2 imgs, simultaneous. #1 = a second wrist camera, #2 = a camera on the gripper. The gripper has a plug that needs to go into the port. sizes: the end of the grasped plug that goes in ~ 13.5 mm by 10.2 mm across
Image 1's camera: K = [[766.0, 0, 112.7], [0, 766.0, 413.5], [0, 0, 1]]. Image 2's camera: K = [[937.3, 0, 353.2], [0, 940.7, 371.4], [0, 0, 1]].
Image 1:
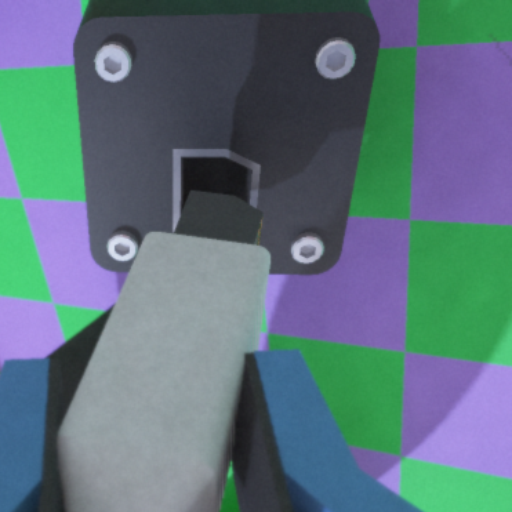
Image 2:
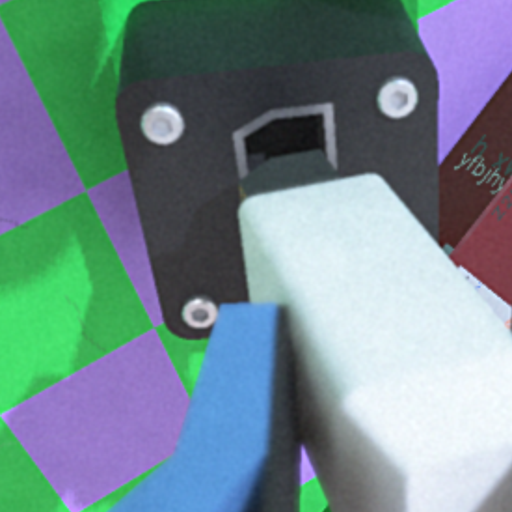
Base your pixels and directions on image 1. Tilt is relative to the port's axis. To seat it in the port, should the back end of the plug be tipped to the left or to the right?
right
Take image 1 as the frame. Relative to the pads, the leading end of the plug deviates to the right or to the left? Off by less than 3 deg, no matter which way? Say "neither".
right
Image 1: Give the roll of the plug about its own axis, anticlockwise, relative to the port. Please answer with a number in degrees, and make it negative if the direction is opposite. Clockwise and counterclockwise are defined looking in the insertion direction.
-1
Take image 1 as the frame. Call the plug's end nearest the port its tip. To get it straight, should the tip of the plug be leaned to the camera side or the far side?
Lean it 3° to the far side.
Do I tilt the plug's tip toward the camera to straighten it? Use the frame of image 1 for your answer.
No.
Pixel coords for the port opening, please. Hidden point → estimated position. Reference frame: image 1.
(215, 199)
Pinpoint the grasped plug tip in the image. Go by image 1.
(224, 235)
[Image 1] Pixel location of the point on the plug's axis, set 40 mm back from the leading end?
(155, 444)
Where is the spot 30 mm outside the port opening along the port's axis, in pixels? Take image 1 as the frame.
(213, 321)
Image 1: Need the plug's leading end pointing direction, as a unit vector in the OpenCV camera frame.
[0.28, -0.73, 0.63]
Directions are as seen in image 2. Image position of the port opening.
(287, 167)
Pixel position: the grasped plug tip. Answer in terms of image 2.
(283, 208)
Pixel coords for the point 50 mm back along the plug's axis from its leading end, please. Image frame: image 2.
(444, 473)
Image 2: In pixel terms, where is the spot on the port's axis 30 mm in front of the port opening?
(312, 302)
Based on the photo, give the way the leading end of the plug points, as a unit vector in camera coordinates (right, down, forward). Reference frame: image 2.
[-0.32, -0.56, 0.76]
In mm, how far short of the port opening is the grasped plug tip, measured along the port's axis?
10.1 mm
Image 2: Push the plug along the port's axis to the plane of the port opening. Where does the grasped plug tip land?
(277, 168)
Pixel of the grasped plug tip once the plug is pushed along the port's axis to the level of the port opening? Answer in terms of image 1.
(224, 199)
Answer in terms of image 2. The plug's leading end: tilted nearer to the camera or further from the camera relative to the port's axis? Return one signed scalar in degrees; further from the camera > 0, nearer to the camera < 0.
+3
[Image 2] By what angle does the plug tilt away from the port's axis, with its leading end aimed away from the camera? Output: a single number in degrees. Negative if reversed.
+3
